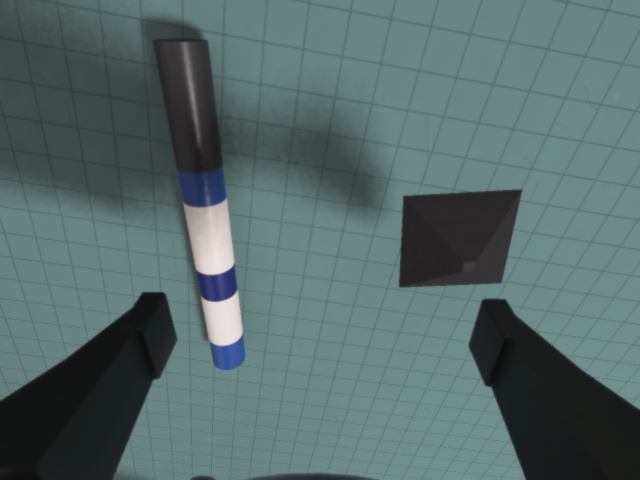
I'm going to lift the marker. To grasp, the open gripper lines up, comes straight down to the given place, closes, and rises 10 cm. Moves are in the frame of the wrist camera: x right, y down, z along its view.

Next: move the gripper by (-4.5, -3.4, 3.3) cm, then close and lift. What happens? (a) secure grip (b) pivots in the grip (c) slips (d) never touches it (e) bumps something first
a

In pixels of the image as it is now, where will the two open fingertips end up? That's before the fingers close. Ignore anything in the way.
(91, 214) and (325, 218)

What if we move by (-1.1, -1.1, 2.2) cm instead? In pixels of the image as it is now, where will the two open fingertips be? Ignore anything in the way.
(165, 274) and (418, 279)

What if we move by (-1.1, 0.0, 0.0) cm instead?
(135, 317) and (437, 323)

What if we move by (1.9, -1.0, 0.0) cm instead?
(234, 283) and (536, 289)
